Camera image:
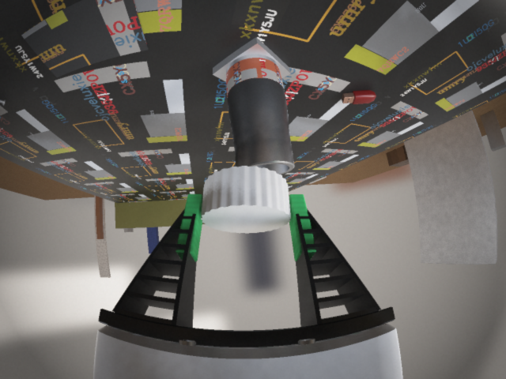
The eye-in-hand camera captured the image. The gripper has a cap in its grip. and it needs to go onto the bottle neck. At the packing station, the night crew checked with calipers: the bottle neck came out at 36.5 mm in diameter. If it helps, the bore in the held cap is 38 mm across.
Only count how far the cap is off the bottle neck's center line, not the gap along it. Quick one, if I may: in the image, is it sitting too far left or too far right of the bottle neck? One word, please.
left
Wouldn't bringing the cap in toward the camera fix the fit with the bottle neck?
No
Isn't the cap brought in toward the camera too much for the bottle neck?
Yes
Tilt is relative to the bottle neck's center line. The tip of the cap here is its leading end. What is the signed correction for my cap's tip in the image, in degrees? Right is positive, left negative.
-4.0°
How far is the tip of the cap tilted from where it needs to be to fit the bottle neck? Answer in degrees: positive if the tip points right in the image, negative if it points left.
+4.0°
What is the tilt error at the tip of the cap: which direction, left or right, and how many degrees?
Right, 4.0°
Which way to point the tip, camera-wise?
Toward the camera.
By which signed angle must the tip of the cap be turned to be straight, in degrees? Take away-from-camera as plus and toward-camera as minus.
-17.9°
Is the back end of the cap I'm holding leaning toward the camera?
Yes.
